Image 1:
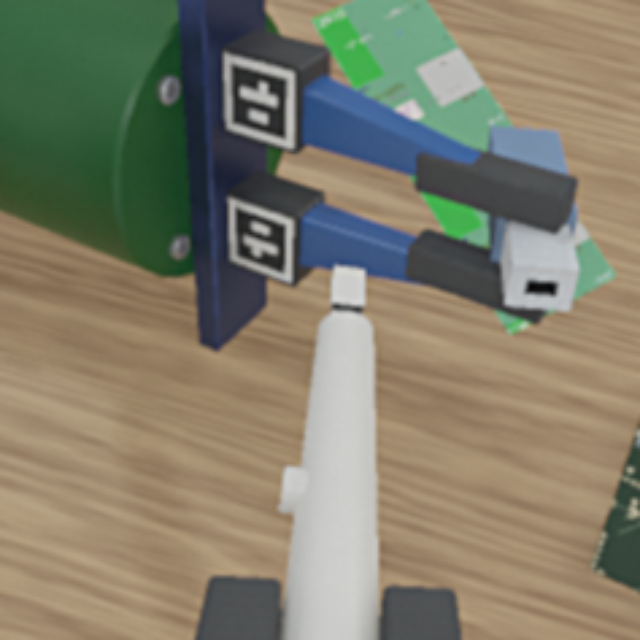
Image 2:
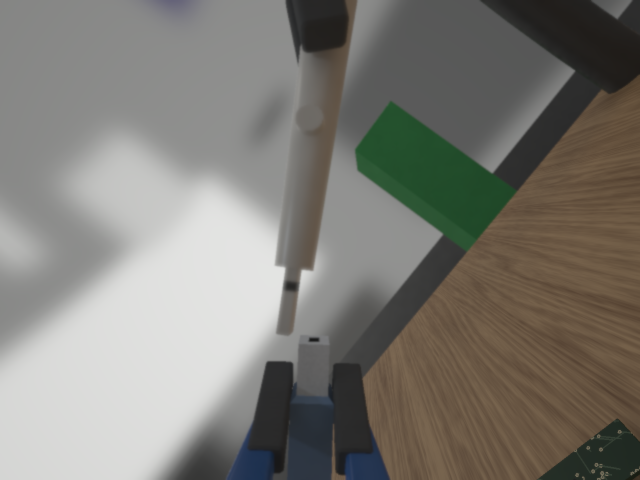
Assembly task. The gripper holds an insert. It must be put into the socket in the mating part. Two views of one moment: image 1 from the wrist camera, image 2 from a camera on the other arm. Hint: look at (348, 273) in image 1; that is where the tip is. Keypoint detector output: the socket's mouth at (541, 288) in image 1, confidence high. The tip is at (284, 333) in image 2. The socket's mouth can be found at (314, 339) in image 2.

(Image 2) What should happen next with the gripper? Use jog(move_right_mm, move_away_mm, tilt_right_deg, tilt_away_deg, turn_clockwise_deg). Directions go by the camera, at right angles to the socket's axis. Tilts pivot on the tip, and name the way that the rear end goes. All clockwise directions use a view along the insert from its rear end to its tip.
jog(6.6, 30.4, -6, -3, -6)
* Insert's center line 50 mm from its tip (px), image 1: (332, 580)
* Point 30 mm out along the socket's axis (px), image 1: (563, 422)
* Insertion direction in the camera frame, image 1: [0.09, -0.55, 0.83]
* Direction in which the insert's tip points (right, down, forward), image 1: [0.04, -0.63, 0.77]
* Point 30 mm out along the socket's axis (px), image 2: (317, 231)
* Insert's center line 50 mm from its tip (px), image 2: (320, 83)
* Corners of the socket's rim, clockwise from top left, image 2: (309, 337), (319, 337), (319, 342), (308, 341)
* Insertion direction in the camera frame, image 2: [-0.03, 1.00, -0.06]
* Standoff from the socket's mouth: 8 mm
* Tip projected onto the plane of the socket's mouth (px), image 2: (282, 378)
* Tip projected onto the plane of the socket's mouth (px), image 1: (353, 243)
